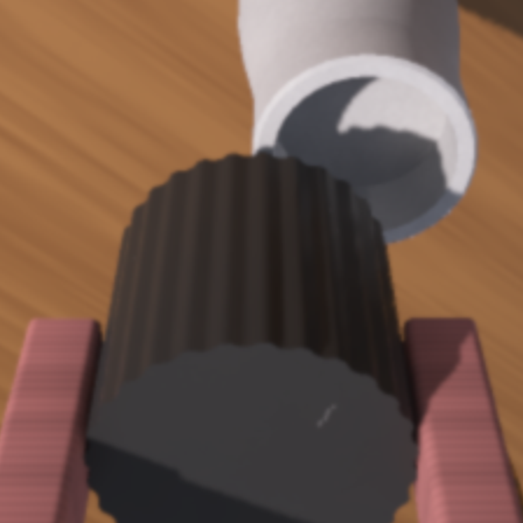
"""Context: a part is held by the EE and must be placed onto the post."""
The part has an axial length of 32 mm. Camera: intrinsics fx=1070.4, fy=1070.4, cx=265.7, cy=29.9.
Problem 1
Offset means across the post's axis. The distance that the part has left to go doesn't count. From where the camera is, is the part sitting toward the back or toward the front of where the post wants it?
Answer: back
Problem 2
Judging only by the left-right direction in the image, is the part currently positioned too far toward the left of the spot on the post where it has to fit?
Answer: Yes
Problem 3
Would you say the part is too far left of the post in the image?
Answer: Yes
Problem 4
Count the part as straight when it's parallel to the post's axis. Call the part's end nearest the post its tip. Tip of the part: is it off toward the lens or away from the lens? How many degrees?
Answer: Toward the lens, 3°
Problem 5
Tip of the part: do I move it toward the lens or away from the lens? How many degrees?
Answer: Away from the lens, 3°
